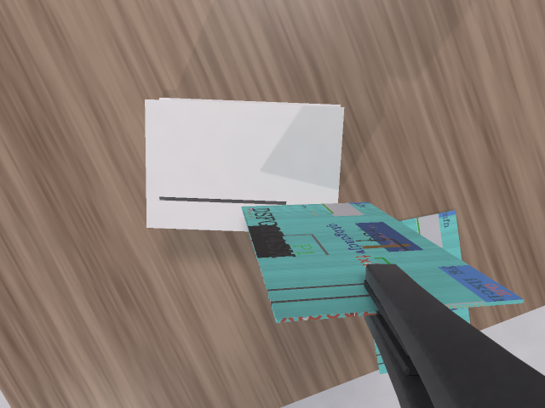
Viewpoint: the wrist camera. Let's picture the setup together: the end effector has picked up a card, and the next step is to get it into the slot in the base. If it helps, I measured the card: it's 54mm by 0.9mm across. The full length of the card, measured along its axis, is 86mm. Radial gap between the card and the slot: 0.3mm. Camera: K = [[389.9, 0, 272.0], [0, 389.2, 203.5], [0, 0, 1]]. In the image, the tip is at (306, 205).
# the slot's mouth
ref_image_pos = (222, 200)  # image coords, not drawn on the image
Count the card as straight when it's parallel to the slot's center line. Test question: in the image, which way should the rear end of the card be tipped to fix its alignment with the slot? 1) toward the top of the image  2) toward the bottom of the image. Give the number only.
1
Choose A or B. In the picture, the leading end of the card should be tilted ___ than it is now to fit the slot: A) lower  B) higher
A
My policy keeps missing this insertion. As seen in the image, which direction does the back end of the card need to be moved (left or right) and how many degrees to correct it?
Left, 9 degrees
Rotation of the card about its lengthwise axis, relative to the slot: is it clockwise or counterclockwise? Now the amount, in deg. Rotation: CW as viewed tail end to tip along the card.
2° counterclockwise
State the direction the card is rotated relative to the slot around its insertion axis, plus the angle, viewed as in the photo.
counterclockwise, 2°
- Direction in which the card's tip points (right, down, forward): [-0.15, -0.25, 0.96]
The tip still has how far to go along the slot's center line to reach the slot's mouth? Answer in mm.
Can't tell exactly from nearly end-on: roughly 0 to 13 mm. A side view would help.
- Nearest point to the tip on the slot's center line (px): (221, 203)
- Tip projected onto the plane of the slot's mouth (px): (305, 202)
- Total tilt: 10°
